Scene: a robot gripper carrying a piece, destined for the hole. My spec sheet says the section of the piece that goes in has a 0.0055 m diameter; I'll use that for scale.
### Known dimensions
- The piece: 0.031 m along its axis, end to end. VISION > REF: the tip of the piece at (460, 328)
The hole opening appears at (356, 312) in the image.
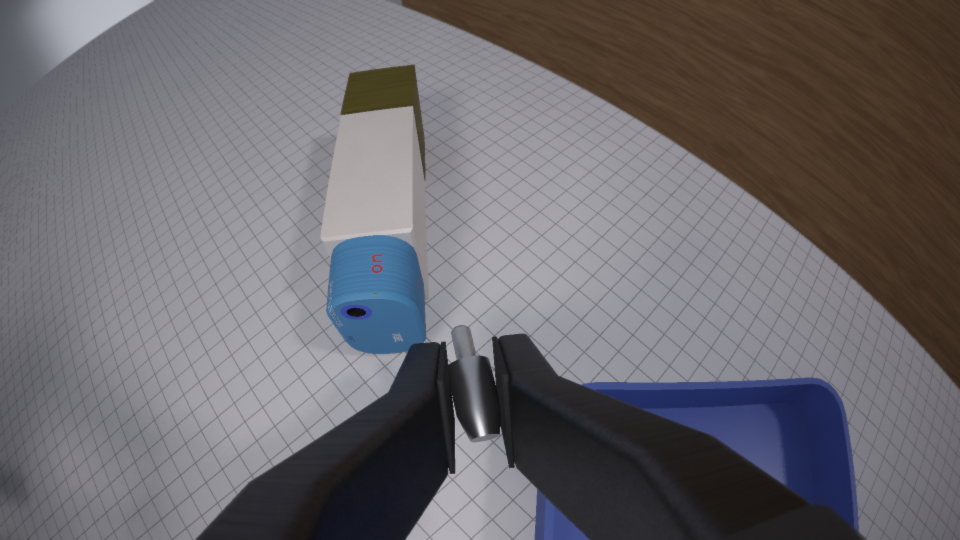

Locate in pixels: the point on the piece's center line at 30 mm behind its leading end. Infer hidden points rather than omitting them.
(483, 433)
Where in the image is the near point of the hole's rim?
(355, 307)
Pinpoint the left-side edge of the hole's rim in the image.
(346, 312)
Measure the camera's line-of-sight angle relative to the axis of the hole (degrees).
62.6°
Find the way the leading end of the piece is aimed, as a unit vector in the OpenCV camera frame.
[-0.22, -0.82, 0.53]
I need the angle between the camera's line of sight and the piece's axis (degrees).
64.7°
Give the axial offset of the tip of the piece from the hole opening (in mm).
11.6 mm
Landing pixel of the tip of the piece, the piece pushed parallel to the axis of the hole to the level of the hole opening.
(456, 291)
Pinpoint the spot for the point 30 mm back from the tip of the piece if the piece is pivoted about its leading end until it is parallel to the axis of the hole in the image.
(469, 435)
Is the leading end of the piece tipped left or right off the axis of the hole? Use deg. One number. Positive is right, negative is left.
-6.6
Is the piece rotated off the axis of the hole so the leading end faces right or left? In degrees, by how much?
Left, 6.6°
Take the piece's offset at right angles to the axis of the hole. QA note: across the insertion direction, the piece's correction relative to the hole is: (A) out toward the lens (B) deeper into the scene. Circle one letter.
B
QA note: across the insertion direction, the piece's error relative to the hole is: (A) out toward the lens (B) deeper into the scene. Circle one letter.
A
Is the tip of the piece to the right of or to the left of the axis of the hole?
Right
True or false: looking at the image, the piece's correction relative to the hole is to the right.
False
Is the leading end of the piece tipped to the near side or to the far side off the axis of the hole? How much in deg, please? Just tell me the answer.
Far side, 1.3°
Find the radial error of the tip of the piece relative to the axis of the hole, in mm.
32.4 mm
